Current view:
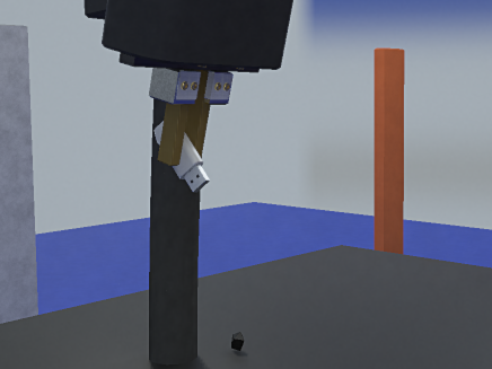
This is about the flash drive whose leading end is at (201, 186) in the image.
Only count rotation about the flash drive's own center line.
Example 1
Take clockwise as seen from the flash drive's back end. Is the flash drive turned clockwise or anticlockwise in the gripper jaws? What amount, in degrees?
10° anticlockwise
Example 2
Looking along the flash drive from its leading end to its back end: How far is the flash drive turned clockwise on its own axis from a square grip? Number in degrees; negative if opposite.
10
